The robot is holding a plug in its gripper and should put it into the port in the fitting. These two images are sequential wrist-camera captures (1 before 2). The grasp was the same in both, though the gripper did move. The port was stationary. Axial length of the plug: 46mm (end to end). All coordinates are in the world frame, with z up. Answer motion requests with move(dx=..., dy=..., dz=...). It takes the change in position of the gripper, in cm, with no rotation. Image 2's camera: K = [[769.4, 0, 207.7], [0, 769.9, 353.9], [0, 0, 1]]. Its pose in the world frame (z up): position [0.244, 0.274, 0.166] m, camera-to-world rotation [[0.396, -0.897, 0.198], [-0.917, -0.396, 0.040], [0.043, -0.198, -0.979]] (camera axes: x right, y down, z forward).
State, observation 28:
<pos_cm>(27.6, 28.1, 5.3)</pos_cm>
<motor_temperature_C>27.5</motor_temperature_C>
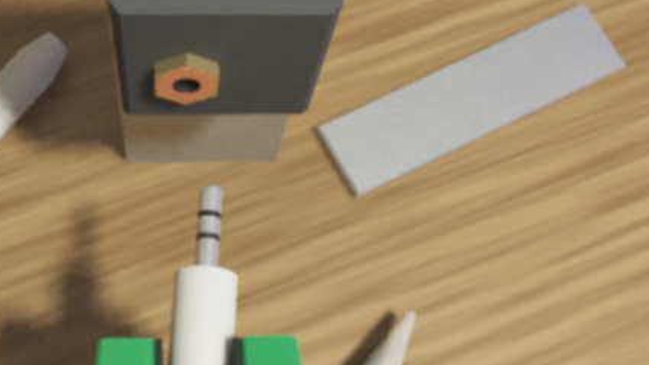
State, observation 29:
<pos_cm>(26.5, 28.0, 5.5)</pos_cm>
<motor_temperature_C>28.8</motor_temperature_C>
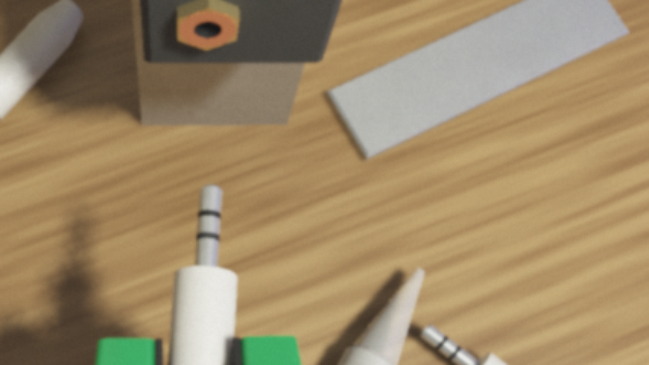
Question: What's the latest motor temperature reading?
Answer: 28.8 C

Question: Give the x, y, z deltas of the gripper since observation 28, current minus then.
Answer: (-1.1, -0.1, 0.2)

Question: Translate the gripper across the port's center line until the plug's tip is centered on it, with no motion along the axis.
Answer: move(dx=0.0, dy=0.0, dz=0.7)
